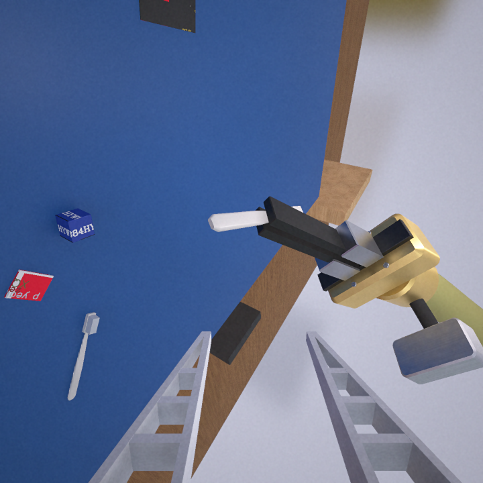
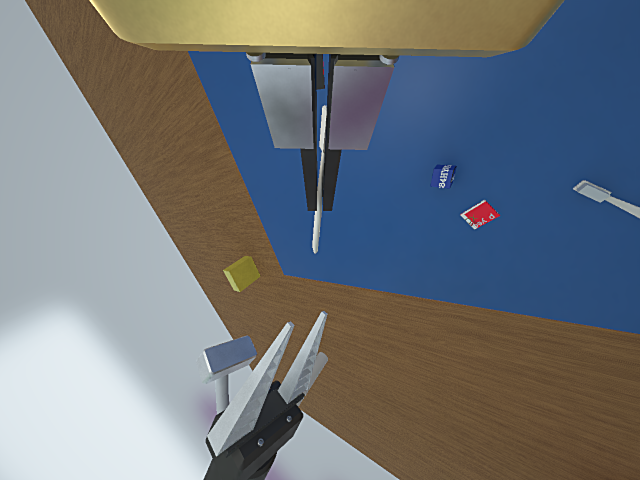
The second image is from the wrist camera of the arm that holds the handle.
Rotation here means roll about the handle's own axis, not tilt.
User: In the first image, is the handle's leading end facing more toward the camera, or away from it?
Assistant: Toward
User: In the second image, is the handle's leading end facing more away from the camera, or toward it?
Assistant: Away
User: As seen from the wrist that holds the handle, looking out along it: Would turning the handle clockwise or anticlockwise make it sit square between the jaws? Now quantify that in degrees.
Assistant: Clockwise, 13.2°
